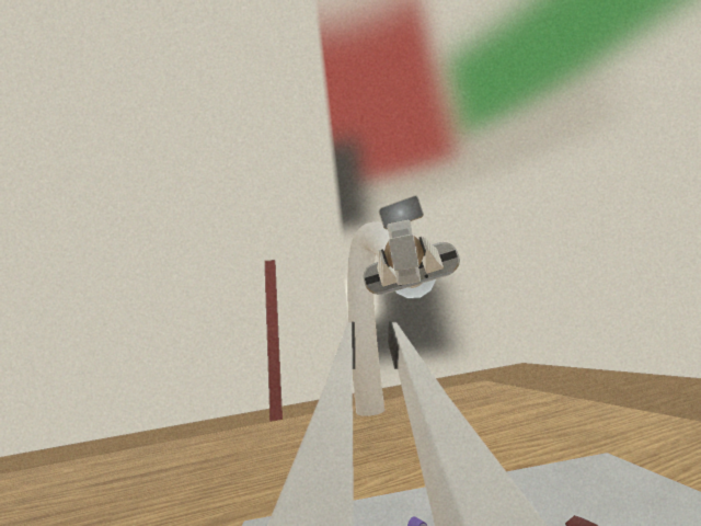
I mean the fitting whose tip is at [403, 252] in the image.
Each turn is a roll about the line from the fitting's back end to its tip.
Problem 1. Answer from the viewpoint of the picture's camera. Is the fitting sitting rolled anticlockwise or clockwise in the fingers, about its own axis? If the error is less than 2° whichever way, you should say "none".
Clockwise

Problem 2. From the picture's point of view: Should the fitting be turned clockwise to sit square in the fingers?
No

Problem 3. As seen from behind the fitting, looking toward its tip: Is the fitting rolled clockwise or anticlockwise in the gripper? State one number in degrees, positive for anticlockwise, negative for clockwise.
8
